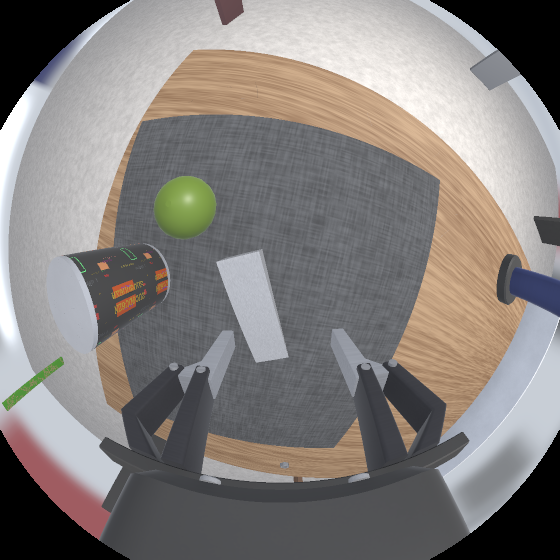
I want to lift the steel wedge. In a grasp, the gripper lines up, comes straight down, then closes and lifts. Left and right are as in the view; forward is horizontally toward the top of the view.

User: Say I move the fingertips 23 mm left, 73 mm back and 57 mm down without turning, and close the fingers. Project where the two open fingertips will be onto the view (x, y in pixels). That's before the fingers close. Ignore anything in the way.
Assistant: [231, 369] and [290, 370]

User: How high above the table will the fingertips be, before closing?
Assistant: 12 mm

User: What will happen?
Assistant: The fingers miss it, and close on air.

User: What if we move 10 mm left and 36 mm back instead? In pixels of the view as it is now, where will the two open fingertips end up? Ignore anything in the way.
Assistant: [227, 378] and [312, 379]

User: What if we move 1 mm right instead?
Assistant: [235, 338] and [332, 336]

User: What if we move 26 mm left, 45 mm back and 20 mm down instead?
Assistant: [215, 369] and [289, 371]
